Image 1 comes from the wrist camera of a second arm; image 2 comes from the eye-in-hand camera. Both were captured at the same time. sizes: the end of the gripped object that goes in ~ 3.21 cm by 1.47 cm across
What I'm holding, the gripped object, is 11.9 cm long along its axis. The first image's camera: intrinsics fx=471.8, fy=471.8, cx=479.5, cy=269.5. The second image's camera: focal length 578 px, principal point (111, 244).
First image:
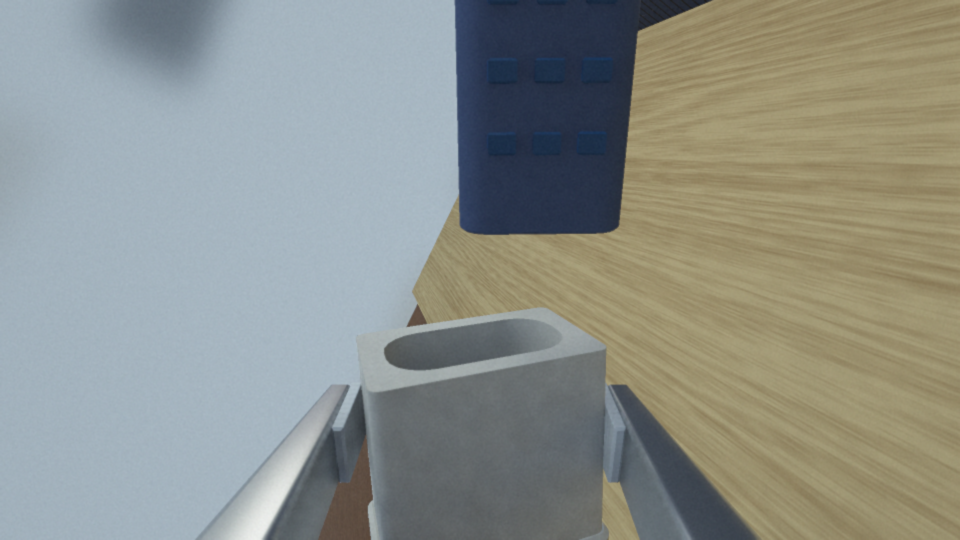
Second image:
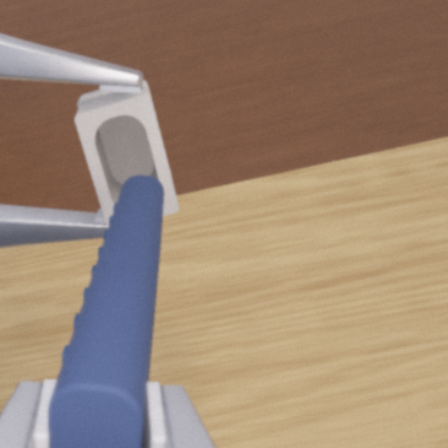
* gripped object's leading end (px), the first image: (537, 225)
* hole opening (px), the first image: (474, 341)
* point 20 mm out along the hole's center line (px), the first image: (470, 246)
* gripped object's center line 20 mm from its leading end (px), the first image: (541, 124)
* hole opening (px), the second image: (128, 164)
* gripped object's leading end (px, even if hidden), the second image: (141, 219)
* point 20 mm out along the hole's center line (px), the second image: (129, 177)
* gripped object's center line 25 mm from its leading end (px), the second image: (136, 247)
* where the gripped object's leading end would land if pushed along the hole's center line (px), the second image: (138, 201)
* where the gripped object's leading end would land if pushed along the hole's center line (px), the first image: (539, 330)
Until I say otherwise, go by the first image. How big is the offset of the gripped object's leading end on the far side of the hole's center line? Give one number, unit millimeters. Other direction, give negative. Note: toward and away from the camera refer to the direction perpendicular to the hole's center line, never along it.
5
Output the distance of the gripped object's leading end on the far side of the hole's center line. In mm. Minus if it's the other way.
5
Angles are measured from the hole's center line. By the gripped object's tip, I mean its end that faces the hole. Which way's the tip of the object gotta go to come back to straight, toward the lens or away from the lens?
Toward
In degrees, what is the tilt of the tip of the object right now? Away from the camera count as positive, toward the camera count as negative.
+6°
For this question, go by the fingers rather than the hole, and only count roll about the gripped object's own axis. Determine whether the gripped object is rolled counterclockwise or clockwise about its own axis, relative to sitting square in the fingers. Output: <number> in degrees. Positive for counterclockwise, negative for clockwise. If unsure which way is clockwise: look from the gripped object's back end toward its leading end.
0
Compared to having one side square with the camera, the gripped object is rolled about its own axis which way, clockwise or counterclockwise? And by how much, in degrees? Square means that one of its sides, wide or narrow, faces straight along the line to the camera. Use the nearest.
8° counterclockwise
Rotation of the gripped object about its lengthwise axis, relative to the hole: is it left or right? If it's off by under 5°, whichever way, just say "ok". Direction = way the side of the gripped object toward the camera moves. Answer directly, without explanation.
left
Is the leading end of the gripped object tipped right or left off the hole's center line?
left
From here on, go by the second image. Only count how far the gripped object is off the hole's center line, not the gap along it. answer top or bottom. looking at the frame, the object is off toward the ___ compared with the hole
bottom
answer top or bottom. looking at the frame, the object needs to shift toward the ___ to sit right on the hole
top
